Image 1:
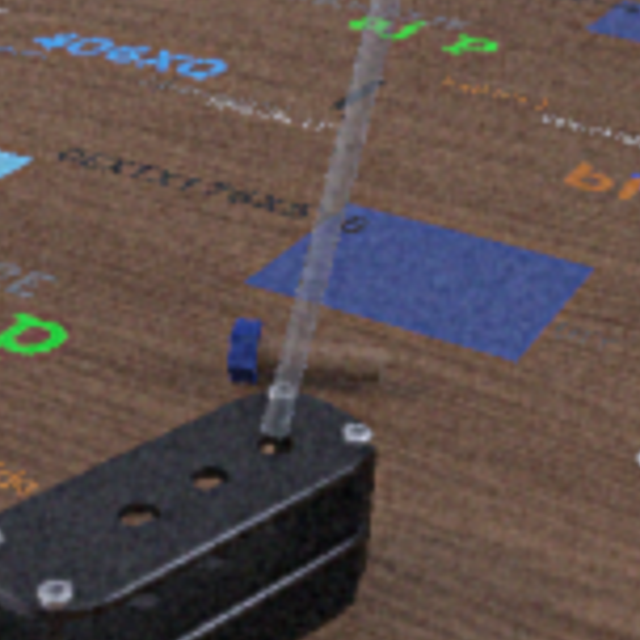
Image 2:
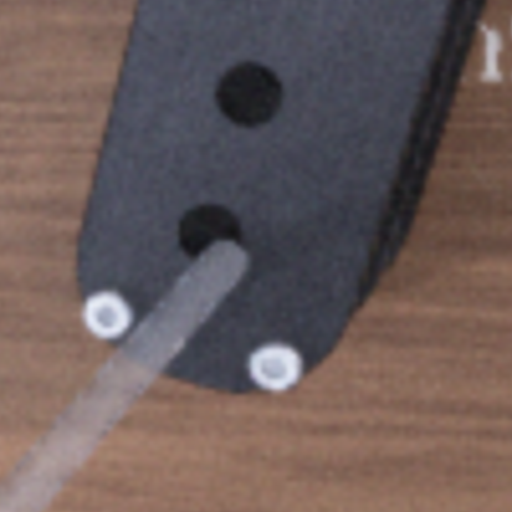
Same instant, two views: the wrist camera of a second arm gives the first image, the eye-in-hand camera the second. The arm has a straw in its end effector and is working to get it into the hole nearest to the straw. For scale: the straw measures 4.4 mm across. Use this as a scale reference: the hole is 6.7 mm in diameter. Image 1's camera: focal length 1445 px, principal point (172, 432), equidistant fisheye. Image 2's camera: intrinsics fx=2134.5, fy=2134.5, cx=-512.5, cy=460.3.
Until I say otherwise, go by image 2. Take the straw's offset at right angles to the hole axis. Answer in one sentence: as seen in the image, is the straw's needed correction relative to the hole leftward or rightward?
Its needed correction is leftward.

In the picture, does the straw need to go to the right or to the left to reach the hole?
It needs to go to the left.

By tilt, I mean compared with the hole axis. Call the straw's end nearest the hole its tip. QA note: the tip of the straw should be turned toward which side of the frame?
Left

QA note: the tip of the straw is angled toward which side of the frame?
Right

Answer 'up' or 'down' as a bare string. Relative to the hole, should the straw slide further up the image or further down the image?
up

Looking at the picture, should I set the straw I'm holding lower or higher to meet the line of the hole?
higher

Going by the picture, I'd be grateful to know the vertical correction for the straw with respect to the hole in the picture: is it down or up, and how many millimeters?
Up, 2.1 mm

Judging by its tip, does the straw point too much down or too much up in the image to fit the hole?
up
